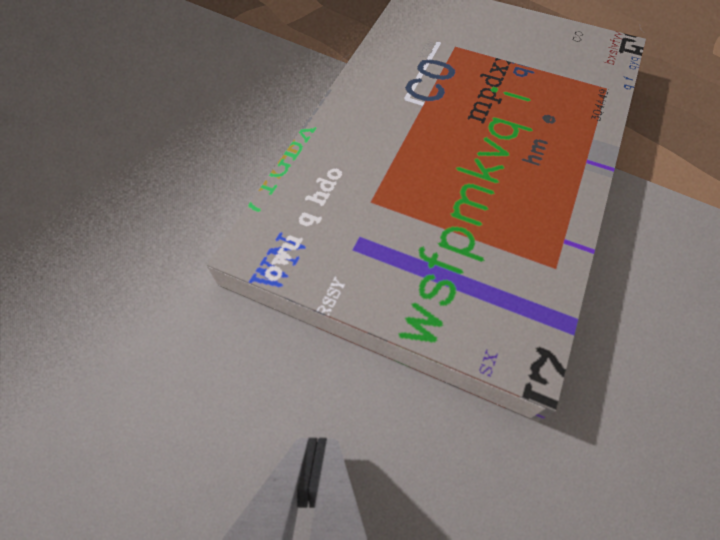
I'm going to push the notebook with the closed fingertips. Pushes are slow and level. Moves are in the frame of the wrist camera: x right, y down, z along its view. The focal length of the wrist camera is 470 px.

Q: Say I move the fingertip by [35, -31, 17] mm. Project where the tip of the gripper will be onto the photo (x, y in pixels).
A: [455, 305]

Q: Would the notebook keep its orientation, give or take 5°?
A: No

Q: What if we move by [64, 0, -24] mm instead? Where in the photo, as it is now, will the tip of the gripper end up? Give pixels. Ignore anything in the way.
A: [665, 496]

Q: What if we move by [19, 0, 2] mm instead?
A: [401, 441]
